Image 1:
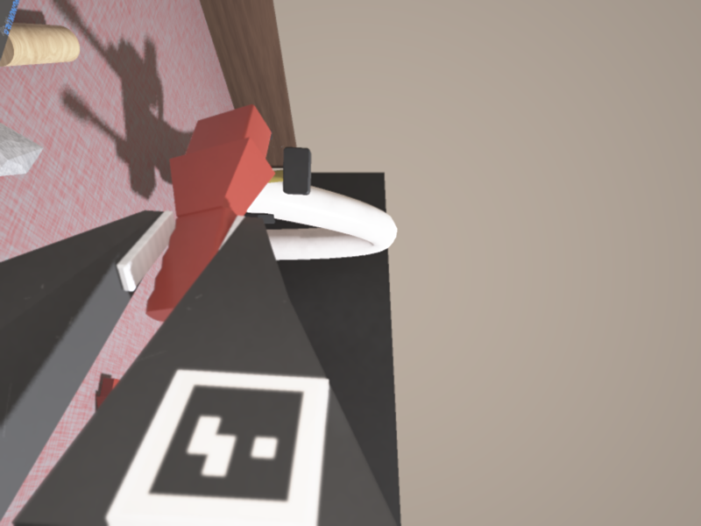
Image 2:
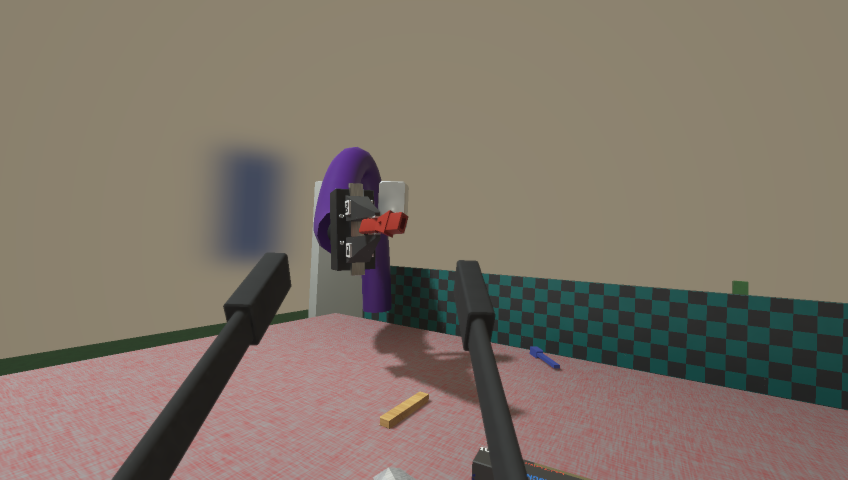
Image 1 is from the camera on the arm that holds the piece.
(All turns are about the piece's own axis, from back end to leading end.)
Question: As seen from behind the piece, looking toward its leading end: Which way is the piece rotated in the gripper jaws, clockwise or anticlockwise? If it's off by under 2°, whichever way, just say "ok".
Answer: anticlockwise
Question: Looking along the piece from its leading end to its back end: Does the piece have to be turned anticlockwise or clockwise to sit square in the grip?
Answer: anticlockwise
